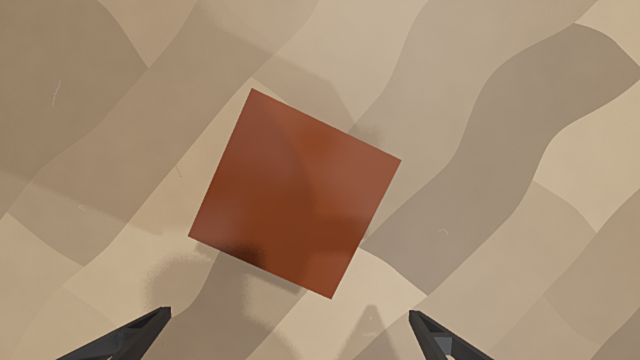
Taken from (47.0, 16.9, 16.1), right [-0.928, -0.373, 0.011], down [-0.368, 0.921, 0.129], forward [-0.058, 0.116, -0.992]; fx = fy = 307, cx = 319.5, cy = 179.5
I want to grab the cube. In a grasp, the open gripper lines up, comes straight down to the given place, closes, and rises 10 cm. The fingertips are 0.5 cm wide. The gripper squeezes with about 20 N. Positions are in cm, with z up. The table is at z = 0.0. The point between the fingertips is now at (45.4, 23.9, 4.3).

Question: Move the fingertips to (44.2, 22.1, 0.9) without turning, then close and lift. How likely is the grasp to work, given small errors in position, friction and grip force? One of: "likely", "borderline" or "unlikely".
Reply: unlikely
